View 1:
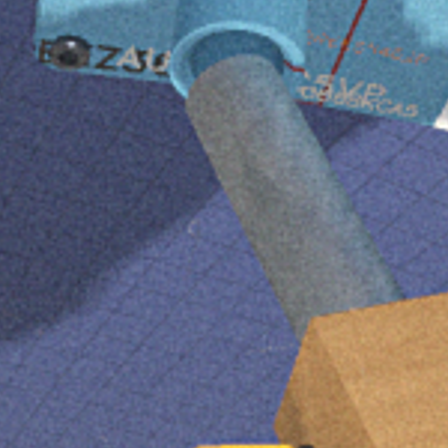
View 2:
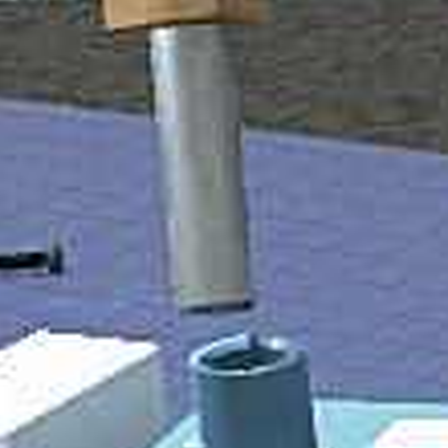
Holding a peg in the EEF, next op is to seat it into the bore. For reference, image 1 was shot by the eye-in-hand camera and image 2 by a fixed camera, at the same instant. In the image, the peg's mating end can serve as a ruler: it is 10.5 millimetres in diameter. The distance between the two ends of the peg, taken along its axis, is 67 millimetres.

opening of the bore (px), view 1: [236, 69]
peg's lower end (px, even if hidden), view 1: [229, 86]
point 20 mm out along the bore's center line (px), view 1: [226, 207]
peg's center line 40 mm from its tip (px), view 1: [382, 378]
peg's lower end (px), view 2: [217, 314]
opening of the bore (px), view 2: [247, 354]
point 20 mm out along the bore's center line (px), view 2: [229, 208]
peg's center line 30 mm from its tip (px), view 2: [194, 86]
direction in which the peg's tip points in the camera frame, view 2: [0.10, 0.99, -0.02]
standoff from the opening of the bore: 5.8 mm
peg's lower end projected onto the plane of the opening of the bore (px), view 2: [222, 356]
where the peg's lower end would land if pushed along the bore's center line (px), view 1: [232, 49]
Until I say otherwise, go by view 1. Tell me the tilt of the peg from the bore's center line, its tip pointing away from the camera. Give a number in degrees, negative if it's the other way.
5
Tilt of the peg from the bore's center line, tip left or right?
left
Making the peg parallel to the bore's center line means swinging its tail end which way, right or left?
left
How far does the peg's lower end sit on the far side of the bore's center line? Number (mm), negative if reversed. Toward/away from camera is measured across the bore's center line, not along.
-3.2
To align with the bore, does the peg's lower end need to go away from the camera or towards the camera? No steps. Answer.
away
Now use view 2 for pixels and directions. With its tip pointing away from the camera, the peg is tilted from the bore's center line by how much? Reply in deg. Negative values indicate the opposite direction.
-22
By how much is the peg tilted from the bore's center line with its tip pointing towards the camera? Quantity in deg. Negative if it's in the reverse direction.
22
